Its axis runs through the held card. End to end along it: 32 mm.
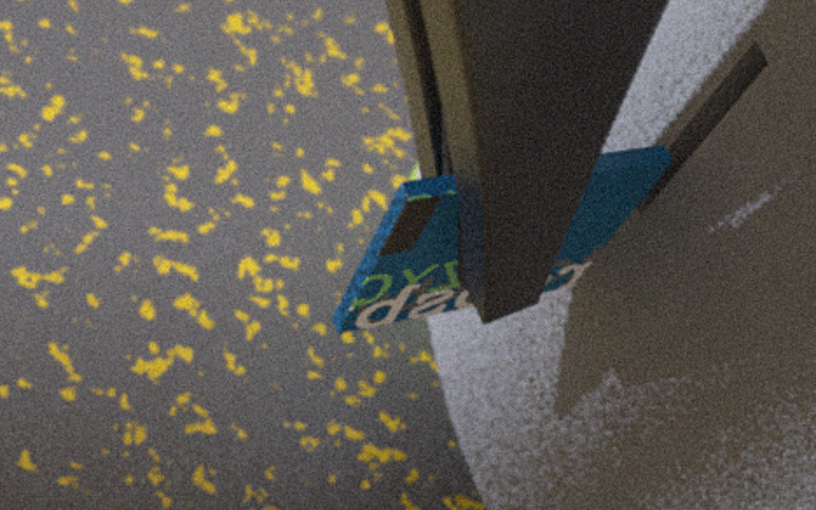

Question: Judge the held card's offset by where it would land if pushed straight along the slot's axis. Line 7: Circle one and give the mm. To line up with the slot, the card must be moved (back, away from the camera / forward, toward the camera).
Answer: Forward, toward the camera, 12.5 mm
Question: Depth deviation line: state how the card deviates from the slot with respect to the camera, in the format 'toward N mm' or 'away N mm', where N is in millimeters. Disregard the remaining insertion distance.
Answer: away 12.5 mm
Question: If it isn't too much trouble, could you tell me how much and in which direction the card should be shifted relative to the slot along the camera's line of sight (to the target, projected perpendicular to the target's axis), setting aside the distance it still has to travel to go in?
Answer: 12.5 mm toward the camera
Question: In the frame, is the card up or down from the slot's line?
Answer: It's down from the line in the frame.
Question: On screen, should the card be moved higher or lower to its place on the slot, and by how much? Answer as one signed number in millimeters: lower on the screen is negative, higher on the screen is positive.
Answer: +7.6 mm
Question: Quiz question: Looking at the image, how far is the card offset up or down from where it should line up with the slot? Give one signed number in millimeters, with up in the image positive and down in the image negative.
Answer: -7.6 mm
